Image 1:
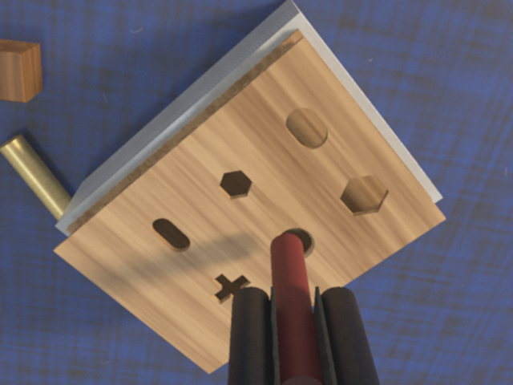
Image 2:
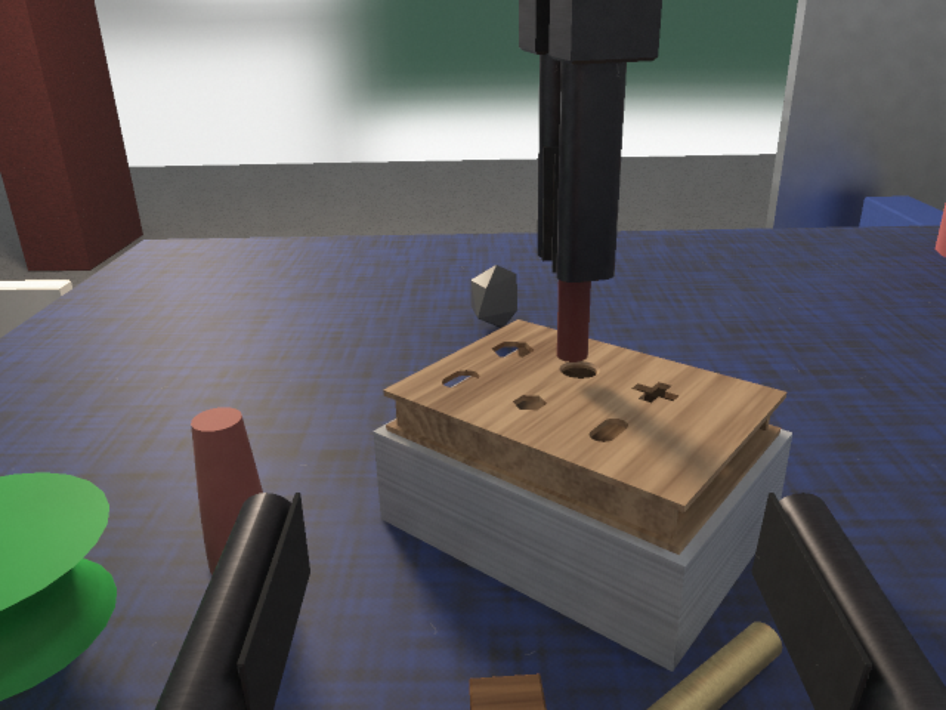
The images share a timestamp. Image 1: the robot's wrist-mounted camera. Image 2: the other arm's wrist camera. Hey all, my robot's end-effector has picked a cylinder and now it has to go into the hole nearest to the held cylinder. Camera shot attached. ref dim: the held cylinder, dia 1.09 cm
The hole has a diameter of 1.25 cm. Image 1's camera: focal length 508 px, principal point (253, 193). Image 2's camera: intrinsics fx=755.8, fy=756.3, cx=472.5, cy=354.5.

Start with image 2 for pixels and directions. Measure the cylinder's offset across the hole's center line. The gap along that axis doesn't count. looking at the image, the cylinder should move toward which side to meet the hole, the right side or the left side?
the right side
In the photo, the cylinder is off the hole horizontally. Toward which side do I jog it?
The right side
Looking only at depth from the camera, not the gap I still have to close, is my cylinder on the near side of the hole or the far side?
It's on the near side.
